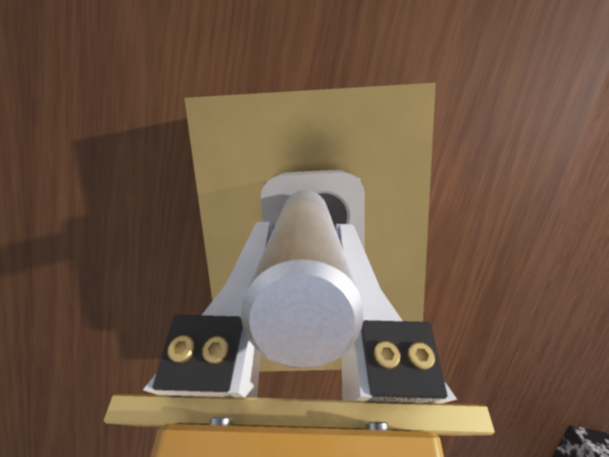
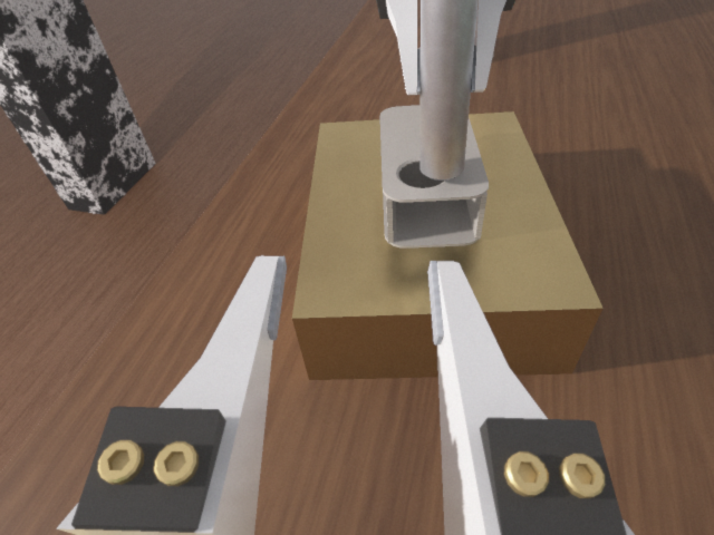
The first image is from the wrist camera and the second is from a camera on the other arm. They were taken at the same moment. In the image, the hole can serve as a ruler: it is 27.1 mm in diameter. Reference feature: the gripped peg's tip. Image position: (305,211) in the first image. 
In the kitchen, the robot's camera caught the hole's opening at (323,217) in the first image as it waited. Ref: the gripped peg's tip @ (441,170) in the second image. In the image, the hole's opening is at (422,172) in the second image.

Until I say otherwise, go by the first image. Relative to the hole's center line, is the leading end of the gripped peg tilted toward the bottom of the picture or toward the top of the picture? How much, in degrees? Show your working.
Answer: Leading end at (305,211)
50 mm back along its center line: (304,238)
If it were straight, that would be at (302,235)
The difference has a component of 2.3 px toward the bottom of the picture
At about 2.57 px/mm, that's 2.3 / 2.57 = 0.9 mm
Its rear end leans asin(0.9 / 50) = 1° that way, so its leading end points toward the top of the picture
So: 1° up
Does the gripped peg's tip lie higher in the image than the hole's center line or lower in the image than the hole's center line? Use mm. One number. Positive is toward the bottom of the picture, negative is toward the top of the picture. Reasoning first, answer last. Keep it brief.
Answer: Leading end at (305,211), hole at (323,217)
Gap along the axis ≈ 3.9 mm
Pushed straight in, it lands at (305,210)
Its miss has a component of 7.0 px toward the top of the picture
Scale that way ≈ 1.76 px/mm
Offset = 7.0 / 1.76 = 4.0 mm
So: -4.0
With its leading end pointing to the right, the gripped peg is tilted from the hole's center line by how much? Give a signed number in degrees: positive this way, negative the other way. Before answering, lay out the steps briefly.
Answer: Leading end at (305,211)
50 mm back along its center line: (304,238)
If it were straight, that would be at (302,235)
The difference has a component of 2.3 px to the right
At about 2.67 px/mm, that's 2.3 / 2.67 = 0.9 mm
Its rear end leans asin(0.9 / 50) = 1° that way, so its leading end points to the left
So: -1
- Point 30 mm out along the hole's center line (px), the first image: (325,230)
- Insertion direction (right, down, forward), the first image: [0.03, -0.24, 0.97]
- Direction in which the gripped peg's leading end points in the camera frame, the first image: [0.01, -0.26, 0.97]
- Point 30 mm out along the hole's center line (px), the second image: (424,123)
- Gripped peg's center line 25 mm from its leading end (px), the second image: (443,128)
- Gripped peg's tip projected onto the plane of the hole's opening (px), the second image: (441,176)
